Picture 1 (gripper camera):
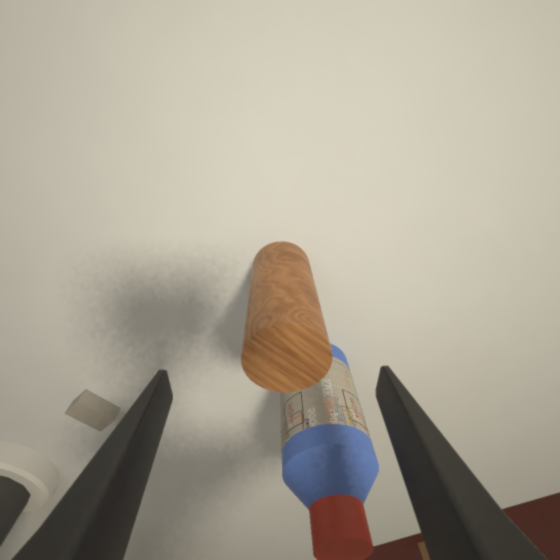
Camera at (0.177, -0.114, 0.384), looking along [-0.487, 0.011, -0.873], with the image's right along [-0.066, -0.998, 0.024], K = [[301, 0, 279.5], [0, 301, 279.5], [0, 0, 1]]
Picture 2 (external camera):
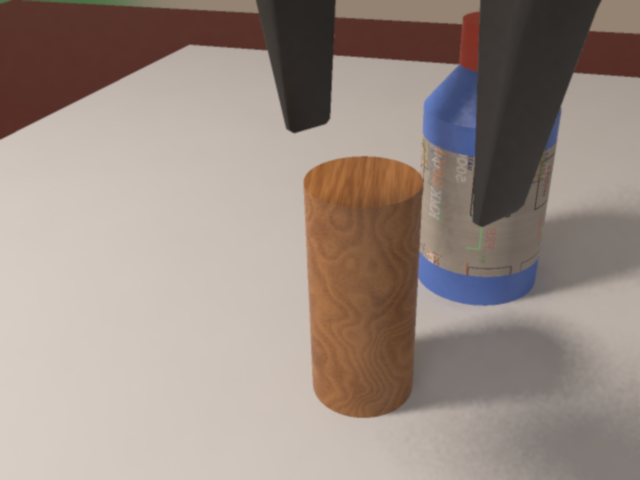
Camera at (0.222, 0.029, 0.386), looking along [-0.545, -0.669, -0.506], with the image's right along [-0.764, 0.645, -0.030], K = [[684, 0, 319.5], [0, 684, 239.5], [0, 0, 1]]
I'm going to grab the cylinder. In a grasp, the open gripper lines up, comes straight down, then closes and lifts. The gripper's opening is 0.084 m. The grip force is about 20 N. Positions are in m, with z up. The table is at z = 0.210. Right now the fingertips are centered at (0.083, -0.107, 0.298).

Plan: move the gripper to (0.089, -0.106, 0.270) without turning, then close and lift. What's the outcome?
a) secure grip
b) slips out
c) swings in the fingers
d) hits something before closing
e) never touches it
a

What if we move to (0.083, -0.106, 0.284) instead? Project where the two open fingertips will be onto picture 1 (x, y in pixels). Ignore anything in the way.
(175, 359) and (365, 356)

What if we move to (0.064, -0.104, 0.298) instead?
(173, 413) and (367, 409)

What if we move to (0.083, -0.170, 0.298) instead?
(327, 372) and (533, 368)

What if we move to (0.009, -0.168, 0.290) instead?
(318, 459) and (471, 456)
